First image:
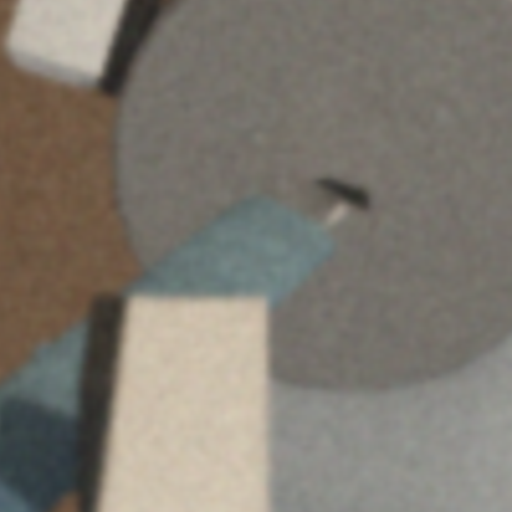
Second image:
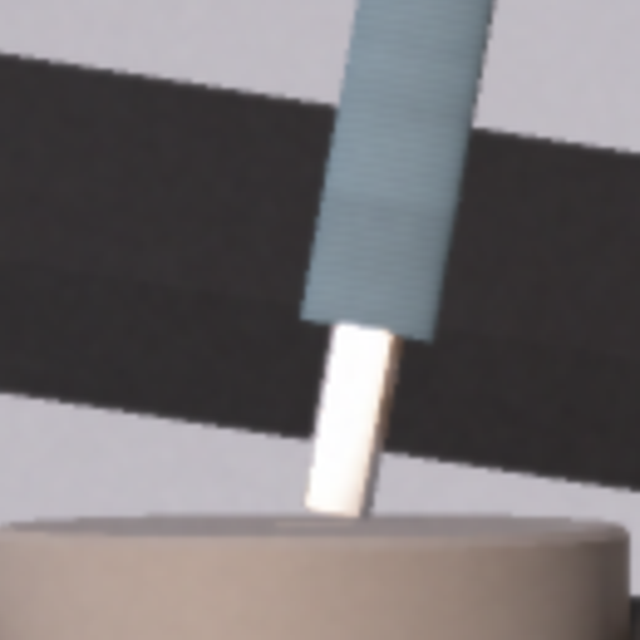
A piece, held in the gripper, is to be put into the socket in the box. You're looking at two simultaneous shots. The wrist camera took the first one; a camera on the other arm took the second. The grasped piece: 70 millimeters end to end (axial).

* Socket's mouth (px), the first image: (340, 193)
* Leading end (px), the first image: (324, 194)
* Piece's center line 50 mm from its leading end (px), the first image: (101, 381)
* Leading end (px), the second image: (334, 513)
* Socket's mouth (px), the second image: (313, 522)
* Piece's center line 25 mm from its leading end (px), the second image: (417, 45)
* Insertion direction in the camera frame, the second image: [0.00, 1.00, 0.08]
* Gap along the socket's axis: 0.5 mm
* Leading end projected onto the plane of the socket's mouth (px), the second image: (334, 522)
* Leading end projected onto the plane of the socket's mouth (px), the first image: (324, 193)
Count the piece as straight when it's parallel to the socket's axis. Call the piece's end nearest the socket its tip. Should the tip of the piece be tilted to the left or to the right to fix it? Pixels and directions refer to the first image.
The tip should be tilted to the left.
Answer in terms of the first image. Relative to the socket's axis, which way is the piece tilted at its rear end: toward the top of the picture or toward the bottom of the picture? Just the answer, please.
Up
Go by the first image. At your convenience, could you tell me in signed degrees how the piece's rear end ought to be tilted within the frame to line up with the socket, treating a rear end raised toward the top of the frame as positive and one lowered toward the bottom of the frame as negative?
-2°
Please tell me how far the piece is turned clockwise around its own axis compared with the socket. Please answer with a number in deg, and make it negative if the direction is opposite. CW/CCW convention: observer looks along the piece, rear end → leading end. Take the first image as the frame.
+7
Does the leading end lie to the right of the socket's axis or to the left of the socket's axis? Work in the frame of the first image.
Left
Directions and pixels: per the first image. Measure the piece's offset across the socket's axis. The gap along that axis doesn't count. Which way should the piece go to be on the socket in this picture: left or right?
right
